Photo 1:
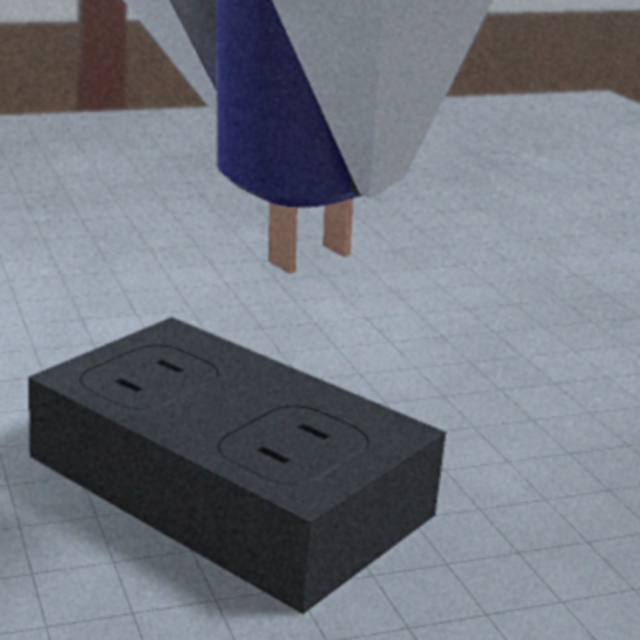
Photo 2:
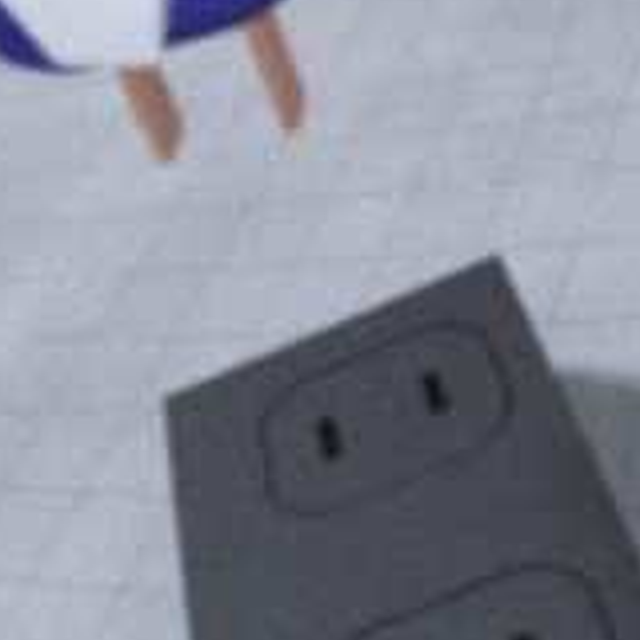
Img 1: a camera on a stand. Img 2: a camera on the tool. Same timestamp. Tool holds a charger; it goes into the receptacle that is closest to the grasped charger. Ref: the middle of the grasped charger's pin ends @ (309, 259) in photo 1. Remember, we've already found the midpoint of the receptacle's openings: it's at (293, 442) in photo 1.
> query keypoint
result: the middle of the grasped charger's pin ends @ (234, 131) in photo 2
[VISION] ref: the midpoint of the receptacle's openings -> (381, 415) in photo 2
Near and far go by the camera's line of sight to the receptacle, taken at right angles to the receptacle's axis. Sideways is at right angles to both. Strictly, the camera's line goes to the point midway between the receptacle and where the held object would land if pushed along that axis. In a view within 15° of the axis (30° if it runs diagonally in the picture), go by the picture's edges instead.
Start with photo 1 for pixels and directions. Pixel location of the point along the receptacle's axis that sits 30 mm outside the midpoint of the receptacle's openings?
(304, 302)

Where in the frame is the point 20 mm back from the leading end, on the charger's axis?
(312, 156)

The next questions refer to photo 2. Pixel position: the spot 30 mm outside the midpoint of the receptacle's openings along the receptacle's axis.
(269, 208)

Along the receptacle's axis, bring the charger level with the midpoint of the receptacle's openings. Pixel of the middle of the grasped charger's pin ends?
(383, 410)

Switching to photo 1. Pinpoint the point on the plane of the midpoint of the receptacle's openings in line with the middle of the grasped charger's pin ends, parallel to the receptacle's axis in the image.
(295, 444)

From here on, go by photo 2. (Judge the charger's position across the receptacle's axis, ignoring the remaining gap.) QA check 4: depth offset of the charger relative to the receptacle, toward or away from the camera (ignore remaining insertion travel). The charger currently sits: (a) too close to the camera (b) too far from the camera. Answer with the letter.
b

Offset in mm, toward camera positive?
-0.6 mm

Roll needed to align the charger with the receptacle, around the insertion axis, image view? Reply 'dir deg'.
ccw 14.1

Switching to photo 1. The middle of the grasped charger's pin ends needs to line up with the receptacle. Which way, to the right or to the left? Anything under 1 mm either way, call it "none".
none

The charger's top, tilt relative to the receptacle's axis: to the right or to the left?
left

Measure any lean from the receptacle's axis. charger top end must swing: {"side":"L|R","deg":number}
{"side":"R","deg":2.3}
